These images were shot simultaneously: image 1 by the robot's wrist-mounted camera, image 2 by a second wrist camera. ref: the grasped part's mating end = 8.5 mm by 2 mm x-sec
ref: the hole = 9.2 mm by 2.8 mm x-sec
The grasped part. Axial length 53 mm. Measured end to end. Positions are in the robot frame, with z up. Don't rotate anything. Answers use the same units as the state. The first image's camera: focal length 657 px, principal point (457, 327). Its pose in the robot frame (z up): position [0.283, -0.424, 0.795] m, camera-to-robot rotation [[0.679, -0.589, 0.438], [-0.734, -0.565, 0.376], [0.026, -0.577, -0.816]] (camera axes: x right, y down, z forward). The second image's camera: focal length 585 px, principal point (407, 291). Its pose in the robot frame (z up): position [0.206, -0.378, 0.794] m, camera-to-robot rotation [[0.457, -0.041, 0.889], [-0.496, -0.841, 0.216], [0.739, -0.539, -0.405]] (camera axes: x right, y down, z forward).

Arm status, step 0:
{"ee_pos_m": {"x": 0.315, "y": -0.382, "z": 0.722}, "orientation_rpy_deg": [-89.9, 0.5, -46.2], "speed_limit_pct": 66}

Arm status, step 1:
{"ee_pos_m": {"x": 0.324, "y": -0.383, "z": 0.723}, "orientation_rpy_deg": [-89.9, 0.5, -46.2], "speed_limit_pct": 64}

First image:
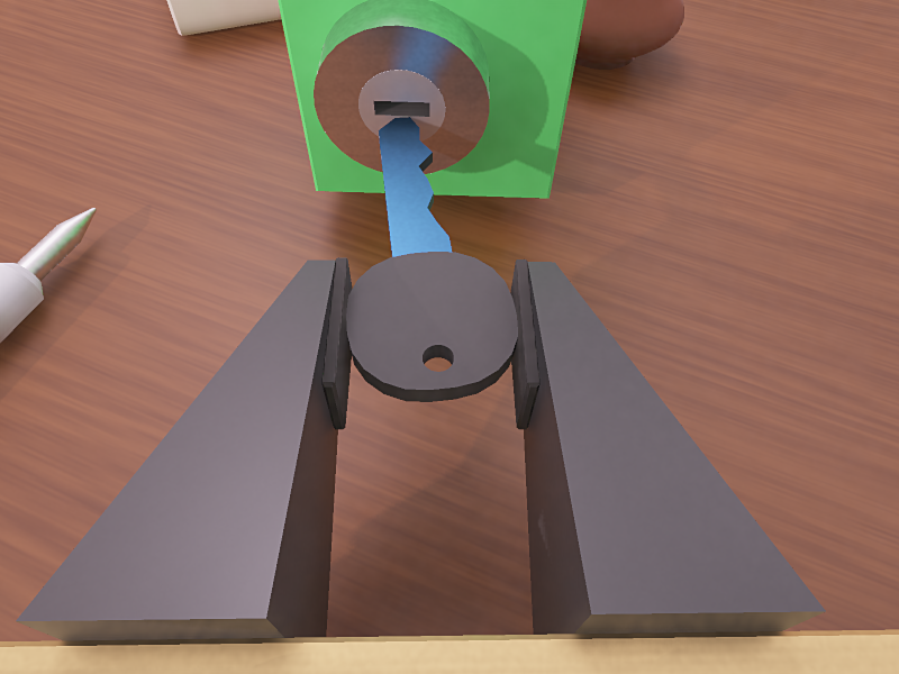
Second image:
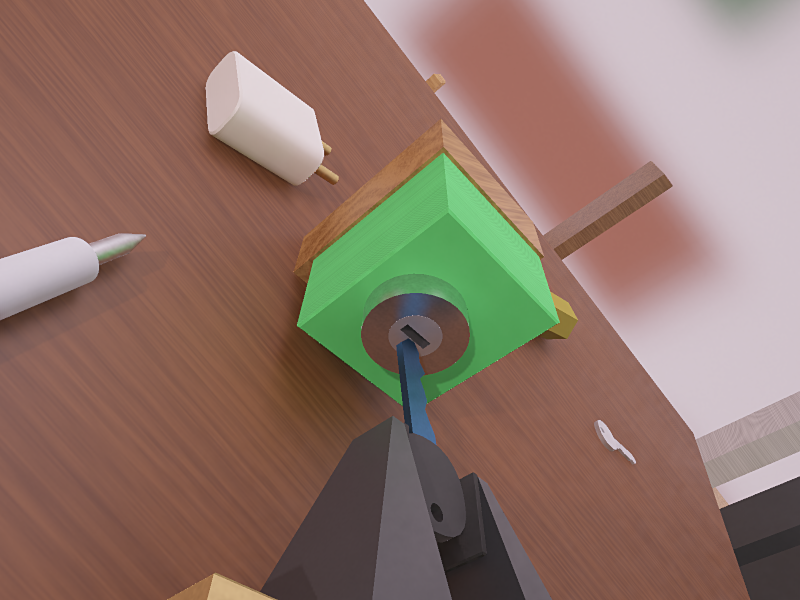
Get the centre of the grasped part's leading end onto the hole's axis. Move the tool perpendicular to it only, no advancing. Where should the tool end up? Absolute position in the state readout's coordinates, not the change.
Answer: {"x": 0.324, "y": -0.383, "z": 0.725}
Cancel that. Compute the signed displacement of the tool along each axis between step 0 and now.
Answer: {"x": 0.009, "y": -0.001, "z": 0.001}
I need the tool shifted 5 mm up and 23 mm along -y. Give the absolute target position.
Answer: {"x": 0.324, "y": -0.406, "z": 0.728}
